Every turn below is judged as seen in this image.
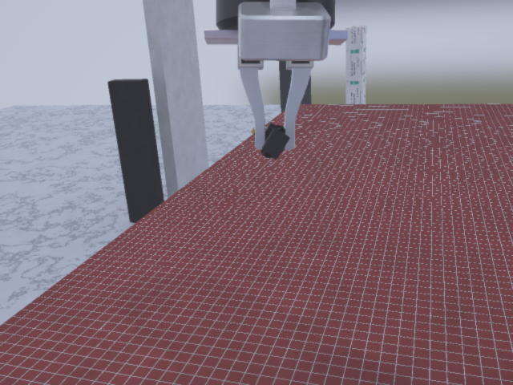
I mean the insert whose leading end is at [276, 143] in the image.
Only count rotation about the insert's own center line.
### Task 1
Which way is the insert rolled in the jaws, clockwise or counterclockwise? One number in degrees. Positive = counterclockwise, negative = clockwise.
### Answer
-32
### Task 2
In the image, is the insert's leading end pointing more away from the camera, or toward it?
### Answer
toward
